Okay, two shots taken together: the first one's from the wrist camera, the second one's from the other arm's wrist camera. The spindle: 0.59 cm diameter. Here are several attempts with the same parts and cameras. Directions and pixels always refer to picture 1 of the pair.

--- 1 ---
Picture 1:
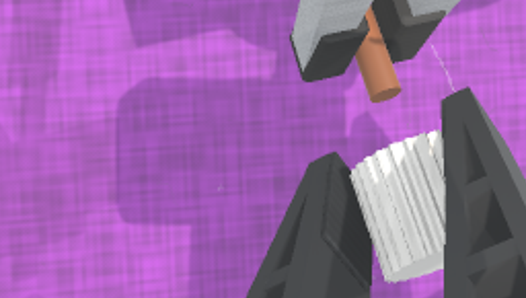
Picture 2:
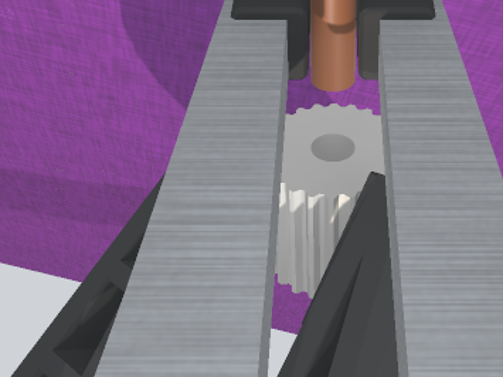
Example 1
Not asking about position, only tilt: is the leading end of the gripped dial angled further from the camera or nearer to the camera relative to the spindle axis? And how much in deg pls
0 degrees
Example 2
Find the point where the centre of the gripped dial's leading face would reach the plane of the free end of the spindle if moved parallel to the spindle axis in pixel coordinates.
(386, 95)

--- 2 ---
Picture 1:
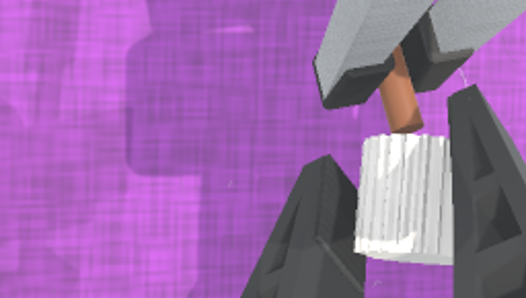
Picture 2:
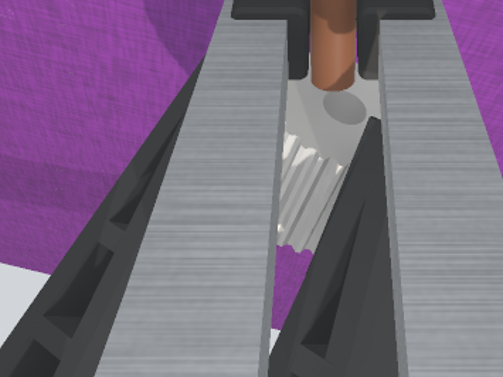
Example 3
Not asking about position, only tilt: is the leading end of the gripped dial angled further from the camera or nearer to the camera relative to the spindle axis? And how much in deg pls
Nearer, 1 degree
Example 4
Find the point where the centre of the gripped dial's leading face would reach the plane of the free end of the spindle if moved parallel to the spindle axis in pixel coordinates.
(418, 126)

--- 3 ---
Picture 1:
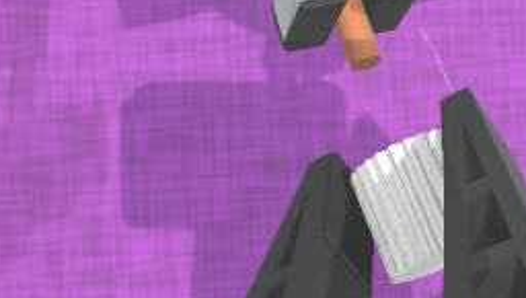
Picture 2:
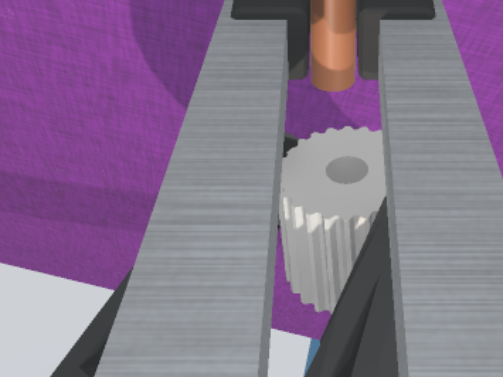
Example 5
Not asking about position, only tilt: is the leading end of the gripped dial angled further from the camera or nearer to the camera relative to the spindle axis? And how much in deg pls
0 degrees
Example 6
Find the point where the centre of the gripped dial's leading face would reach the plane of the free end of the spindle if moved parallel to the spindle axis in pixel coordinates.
(374, 66)

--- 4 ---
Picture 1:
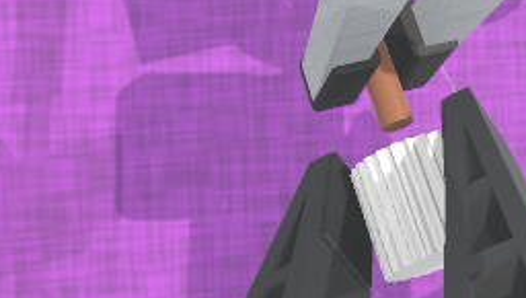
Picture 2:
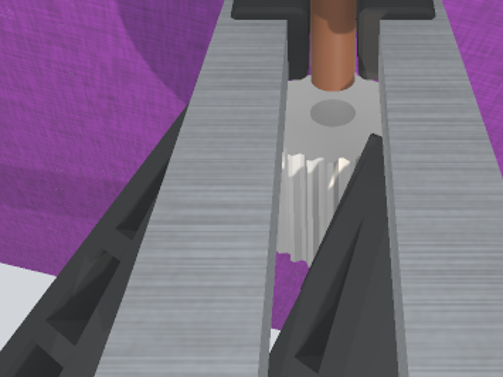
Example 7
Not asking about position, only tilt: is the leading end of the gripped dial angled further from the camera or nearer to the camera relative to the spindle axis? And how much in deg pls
0 degrees
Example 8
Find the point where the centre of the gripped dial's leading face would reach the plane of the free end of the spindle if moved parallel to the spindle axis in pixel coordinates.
(397, 125)

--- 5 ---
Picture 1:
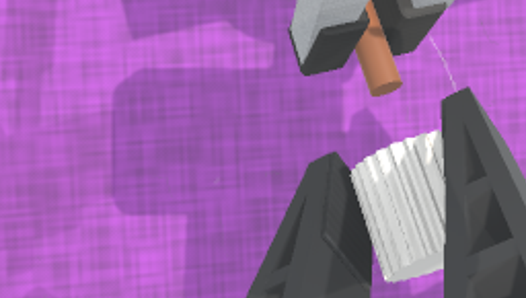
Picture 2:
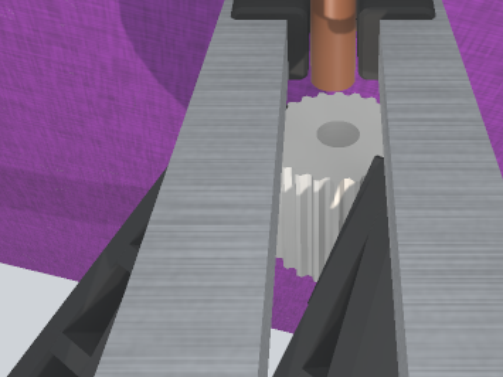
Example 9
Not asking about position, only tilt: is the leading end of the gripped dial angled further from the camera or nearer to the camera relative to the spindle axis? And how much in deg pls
Further, 1 degree
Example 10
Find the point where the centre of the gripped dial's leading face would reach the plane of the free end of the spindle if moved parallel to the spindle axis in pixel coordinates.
(386, 94)
